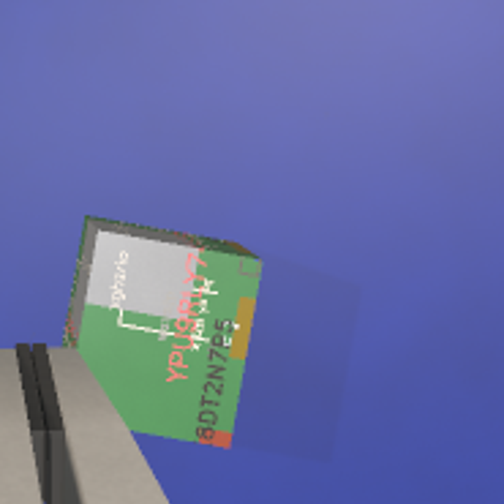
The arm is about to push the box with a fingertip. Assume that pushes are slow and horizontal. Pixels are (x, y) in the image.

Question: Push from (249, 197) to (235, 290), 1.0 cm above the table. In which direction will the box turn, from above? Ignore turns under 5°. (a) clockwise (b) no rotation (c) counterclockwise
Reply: a
